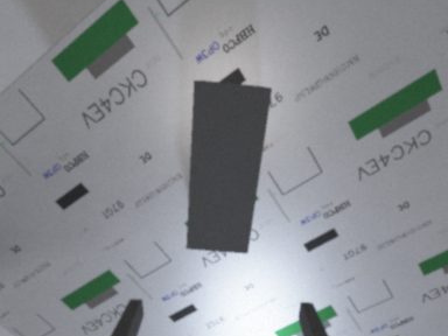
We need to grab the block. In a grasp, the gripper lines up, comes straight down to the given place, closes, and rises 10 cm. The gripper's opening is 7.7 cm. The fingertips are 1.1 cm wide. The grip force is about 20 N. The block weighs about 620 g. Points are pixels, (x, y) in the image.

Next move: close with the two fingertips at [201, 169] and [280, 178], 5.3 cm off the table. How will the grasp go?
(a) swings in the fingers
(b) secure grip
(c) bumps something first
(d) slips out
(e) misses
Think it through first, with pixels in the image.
Way in: a finger hits the block at [195, 178].
Answer: c
